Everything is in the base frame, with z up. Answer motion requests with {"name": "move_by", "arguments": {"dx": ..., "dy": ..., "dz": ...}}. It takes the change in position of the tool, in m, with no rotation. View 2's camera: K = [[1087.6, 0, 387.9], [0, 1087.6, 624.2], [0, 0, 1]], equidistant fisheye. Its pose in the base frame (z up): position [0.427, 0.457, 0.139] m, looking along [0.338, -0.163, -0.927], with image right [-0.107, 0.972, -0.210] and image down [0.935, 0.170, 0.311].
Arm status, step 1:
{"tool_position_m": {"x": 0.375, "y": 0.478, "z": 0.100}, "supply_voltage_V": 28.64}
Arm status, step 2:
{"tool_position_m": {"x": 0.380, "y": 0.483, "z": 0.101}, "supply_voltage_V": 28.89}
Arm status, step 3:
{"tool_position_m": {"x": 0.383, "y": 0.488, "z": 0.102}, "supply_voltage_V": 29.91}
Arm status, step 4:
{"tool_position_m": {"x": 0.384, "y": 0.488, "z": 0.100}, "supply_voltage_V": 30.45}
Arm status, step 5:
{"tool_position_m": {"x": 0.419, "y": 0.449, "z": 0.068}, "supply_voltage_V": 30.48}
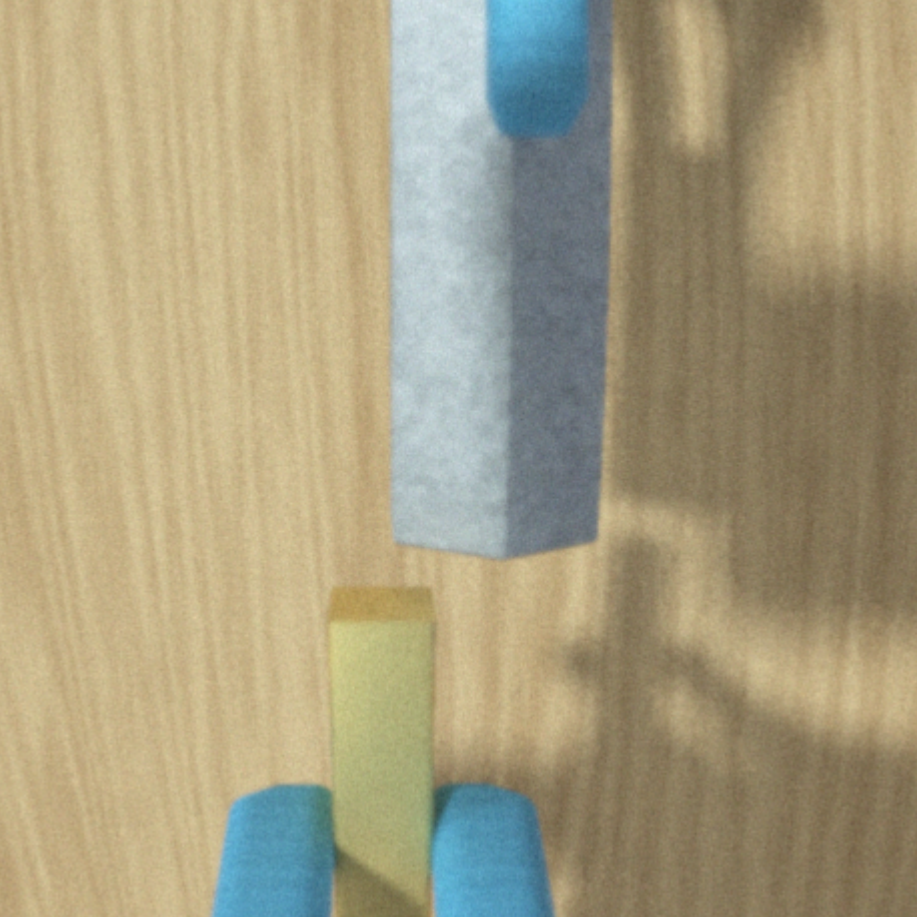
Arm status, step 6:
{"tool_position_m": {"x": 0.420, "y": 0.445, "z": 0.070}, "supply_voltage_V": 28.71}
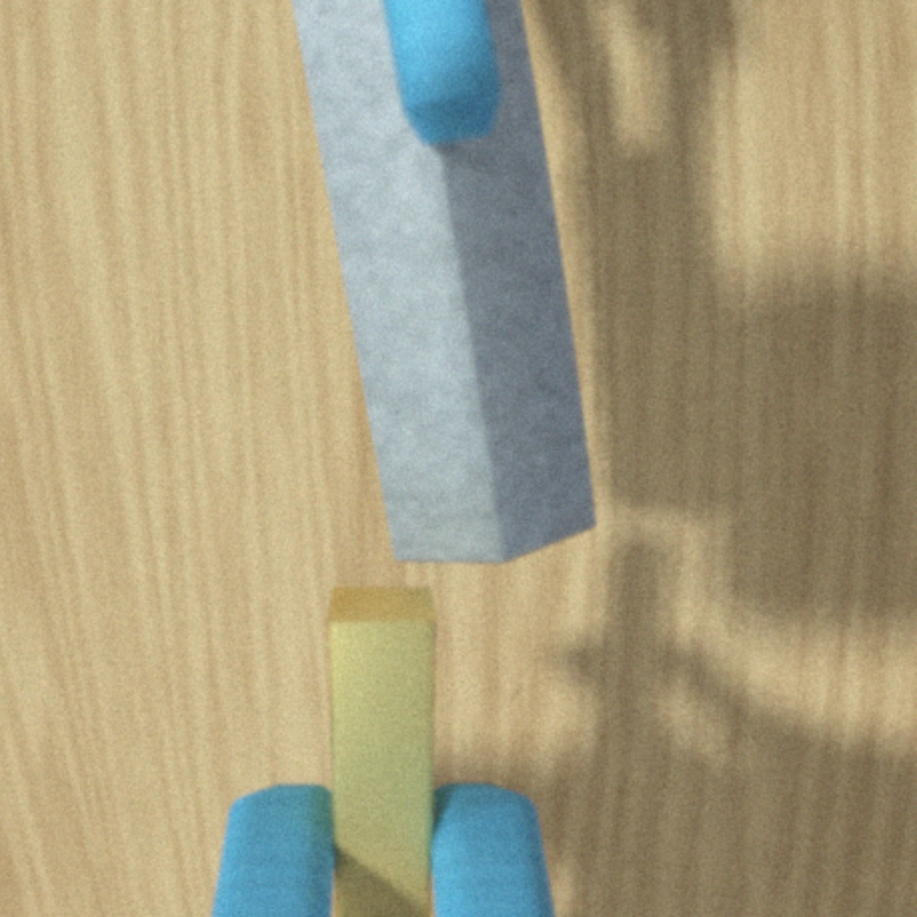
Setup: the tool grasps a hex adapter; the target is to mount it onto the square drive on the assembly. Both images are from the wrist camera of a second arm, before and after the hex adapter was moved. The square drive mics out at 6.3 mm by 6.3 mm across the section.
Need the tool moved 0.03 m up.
{"name": "move_by", "arguments": {"dx": 0.000, "dy": 0.000, "dz": 0.030}}
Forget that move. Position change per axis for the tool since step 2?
{"x": 0.040, "y": -0.038, "z": -0.031}
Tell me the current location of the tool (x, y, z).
{"x": 0.420, "y": 0.445, "z": 0.070}
